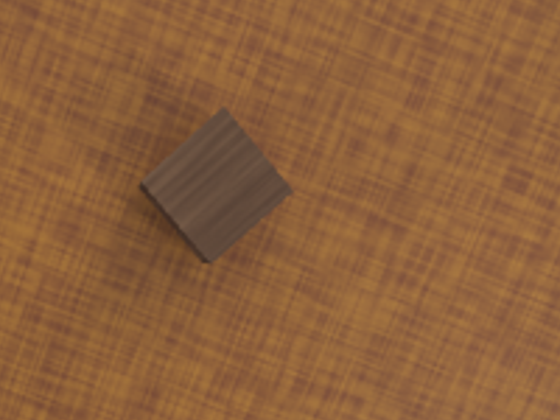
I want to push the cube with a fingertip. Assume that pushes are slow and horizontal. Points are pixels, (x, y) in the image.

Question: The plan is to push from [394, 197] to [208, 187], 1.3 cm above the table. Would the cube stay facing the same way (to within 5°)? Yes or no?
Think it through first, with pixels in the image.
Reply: In the image, it goes mostly left.
The center of mass is at [212, 189].
The push's line passes through the center of mass.
Pushing left, through the center of mass, slides it with almost no turn.
Answer: Yes
